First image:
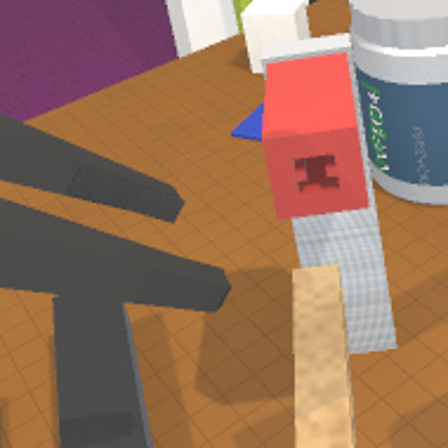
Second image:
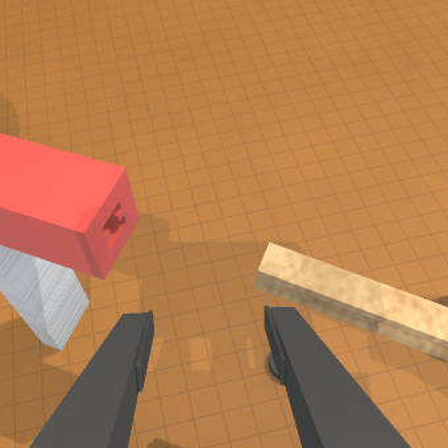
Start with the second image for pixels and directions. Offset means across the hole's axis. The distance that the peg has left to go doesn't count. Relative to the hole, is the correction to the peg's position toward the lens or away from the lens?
Away from the lens
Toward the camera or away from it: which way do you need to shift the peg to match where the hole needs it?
Away
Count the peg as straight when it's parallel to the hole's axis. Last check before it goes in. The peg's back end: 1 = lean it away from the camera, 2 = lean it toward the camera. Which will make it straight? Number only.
2
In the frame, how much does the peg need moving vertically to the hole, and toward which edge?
1 mm, toward the bottom edge
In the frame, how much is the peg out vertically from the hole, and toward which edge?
1 mm, toward the top edge
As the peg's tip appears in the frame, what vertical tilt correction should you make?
Tip tilted down
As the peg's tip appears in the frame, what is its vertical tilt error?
Tip tilted up
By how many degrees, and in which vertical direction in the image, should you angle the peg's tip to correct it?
3° down
